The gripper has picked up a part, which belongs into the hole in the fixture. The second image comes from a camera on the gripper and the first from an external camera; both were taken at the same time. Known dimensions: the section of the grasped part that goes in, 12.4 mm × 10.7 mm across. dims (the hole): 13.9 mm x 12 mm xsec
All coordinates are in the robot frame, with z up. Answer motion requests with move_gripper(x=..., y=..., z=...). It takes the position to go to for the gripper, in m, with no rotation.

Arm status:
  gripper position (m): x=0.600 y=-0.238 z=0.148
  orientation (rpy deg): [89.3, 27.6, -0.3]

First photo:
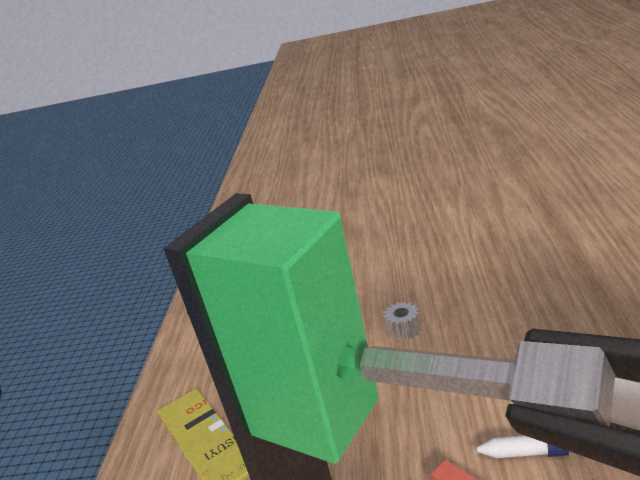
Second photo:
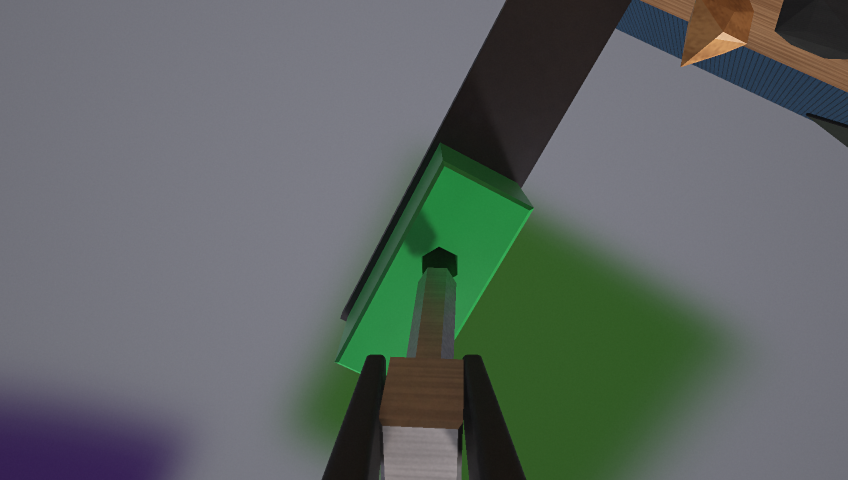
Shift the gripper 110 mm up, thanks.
move_gripper(x=0.600, y=-0.238, z=0.258)
